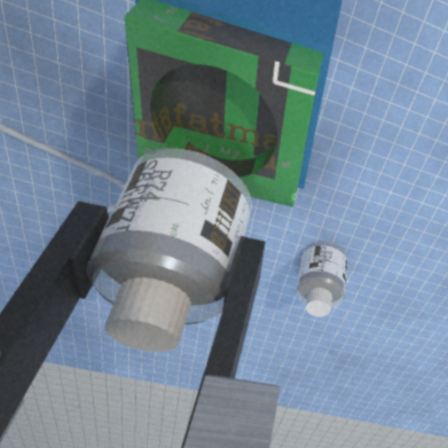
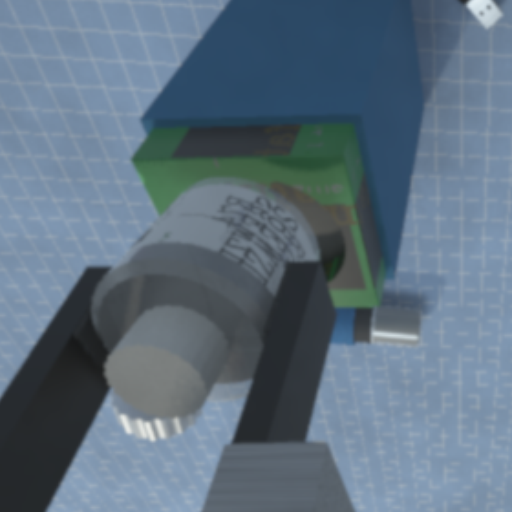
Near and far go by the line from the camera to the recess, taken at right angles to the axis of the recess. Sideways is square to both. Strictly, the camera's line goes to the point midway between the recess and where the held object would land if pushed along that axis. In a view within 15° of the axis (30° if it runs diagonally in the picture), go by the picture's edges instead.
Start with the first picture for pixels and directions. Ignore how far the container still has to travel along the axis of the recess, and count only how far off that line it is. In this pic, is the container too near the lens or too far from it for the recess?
Too far
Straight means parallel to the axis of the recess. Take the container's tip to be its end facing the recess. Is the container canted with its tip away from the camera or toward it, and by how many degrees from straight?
Tip toward the camera, 9°
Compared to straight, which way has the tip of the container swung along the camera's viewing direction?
Toward the camera
